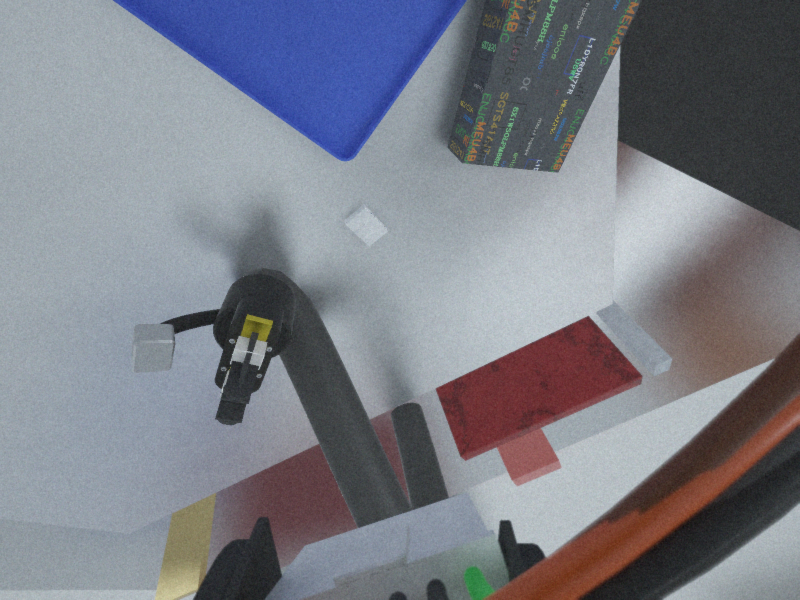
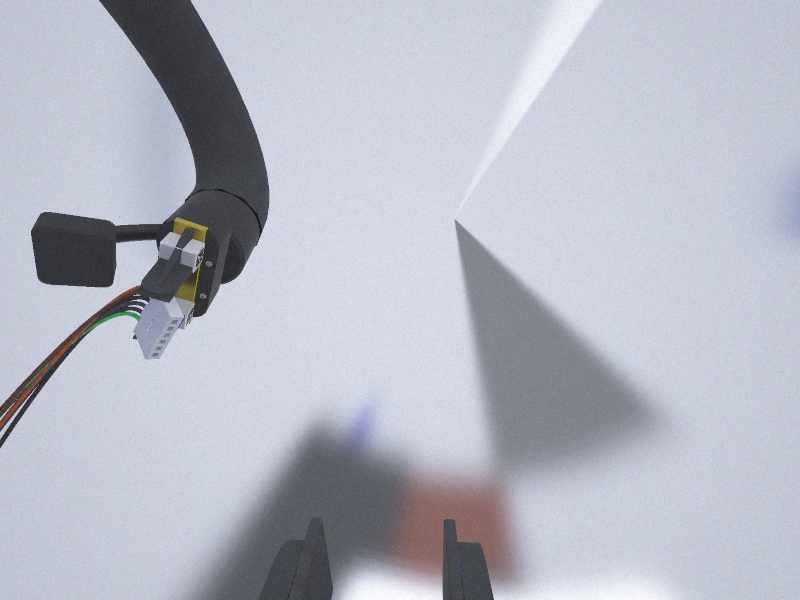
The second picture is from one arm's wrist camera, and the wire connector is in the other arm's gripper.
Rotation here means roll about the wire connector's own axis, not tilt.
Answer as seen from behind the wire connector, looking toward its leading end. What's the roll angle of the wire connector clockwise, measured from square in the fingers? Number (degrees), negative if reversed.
-17

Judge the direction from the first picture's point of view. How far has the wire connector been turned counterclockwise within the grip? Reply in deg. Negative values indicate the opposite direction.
17

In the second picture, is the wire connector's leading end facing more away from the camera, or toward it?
toward

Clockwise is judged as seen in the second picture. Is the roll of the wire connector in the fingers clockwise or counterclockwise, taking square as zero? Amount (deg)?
clockwise, 17°
